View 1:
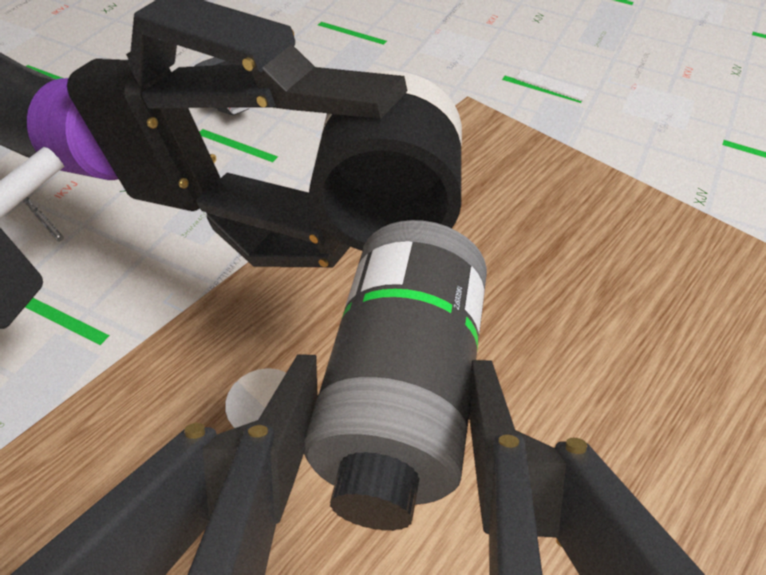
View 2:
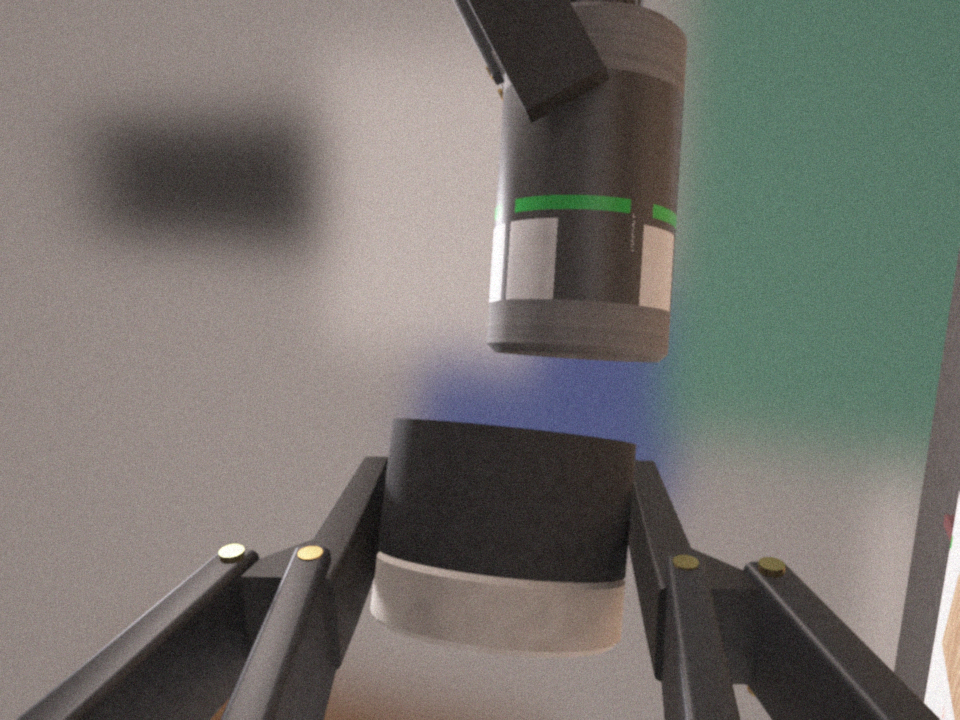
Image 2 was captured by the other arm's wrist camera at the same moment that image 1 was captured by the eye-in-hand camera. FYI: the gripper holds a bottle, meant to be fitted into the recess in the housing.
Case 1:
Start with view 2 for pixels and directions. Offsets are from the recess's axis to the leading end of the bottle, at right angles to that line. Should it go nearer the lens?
Yes
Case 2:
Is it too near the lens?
No
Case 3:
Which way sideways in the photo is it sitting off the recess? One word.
right
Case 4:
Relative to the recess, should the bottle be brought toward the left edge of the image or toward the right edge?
It should be brought toward the left edge.
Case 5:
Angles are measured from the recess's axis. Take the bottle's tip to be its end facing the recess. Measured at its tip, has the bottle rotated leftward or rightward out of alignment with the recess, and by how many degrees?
Rightward, 2°
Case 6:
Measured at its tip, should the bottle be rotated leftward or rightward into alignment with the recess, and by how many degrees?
Leftward, 2°
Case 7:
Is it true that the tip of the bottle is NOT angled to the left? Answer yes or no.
yes
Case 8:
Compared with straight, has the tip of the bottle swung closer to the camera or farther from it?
farther
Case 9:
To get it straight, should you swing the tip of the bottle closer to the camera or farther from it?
closer
